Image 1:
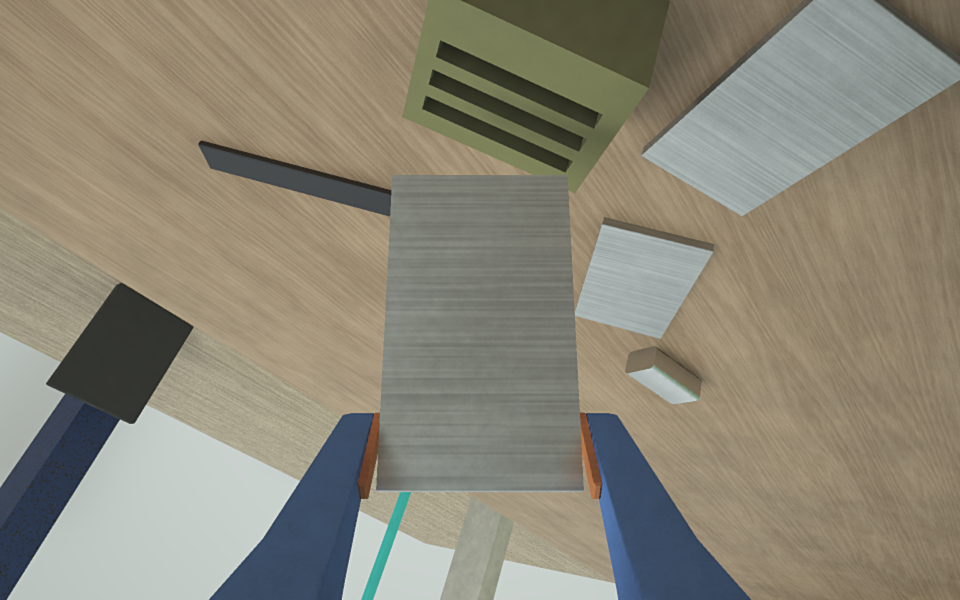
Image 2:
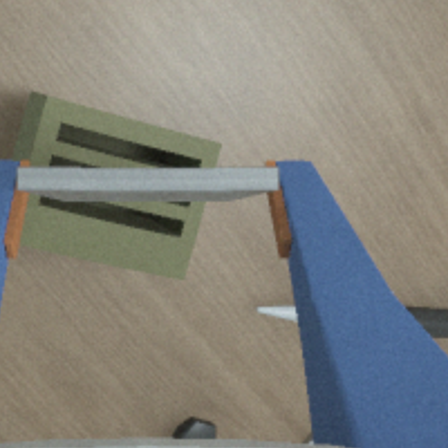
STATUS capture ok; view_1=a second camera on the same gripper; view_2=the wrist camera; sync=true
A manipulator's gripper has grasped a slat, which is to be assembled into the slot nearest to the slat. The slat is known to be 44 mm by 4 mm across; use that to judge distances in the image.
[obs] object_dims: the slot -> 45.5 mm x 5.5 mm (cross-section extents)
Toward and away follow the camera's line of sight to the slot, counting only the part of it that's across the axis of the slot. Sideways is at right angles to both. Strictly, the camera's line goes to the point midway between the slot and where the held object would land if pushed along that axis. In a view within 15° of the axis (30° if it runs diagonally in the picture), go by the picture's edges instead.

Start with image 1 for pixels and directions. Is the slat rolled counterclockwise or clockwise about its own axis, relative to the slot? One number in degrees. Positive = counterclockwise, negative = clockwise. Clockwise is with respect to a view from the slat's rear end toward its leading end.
14
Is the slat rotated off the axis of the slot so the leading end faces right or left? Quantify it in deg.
Left, 19°
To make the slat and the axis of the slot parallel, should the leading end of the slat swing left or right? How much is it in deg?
Right, 19°
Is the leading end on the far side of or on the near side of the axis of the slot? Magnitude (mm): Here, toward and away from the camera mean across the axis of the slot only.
Far side, 1 mm
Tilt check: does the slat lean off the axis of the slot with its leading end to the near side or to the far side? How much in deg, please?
Near side, 8°
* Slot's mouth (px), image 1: x=507, y=111
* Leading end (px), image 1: x=479, y=178
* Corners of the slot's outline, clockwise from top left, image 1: x=432, y=69, x=587, y=139, x=579, y=151, x=428, y=84
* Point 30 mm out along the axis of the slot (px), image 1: x=475, y=192
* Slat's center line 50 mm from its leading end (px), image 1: x=479, y=372
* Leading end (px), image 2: x=147, y=194
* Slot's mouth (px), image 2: x=122, y=182
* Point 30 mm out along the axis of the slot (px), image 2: x=152, y=199
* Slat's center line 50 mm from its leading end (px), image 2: x=147, y=186
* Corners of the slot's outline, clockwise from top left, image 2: x=52, y=154, x=193, y=190, x=188, y=207, x=47, y=172
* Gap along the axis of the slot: 25 mm
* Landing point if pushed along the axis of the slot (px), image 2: x=123, y=180
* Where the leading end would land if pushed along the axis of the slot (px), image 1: x=506, y=112
